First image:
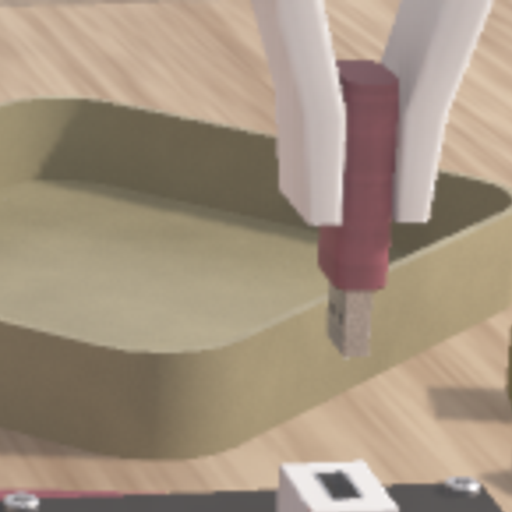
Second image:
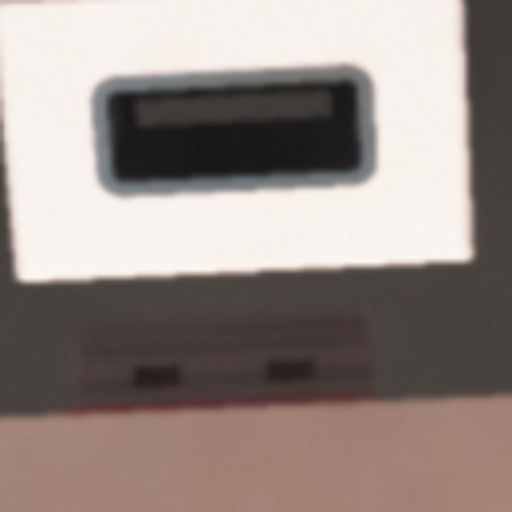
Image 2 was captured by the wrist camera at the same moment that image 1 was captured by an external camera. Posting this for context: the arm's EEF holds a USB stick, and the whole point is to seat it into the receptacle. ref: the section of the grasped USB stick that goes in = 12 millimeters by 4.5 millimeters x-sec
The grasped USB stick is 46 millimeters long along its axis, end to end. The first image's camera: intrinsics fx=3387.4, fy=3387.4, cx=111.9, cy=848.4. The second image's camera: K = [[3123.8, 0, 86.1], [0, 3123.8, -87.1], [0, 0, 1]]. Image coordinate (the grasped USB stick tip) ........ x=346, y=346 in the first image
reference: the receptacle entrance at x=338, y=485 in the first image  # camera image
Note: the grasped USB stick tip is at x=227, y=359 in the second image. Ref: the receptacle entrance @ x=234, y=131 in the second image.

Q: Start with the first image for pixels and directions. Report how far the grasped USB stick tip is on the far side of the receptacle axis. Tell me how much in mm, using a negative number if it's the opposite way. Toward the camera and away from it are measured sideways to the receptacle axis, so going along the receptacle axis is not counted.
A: -0.2
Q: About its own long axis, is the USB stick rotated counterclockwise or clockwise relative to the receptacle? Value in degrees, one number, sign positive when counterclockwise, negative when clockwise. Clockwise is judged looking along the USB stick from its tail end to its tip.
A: 0
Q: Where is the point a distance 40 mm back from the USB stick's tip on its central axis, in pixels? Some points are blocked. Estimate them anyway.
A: x=362, y=111
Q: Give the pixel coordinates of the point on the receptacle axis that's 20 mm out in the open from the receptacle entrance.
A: x=345, y=374
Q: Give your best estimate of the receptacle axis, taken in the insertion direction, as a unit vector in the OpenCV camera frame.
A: [-0.03, 0.89, 0.46]
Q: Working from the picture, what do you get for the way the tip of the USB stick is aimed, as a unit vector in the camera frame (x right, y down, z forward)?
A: [-0.03, 0.89, 0.46]
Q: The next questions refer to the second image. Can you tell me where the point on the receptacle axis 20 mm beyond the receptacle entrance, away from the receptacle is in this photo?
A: x=231, y=309
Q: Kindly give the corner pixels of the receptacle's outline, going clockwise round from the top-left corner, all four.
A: x=105, y=91, x=358, y=78, x=362, y=171, x=112, y=183
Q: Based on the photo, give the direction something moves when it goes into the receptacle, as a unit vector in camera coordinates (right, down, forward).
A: [0.05, -0.32, 0.95]
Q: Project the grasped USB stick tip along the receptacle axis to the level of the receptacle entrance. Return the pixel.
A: x=231, y=128
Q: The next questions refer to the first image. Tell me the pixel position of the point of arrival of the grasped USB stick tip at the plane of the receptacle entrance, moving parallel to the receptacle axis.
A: x=337, y=485
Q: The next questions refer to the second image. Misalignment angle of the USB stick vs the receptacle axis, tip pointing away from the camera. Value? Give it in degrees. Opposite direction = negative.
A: 0
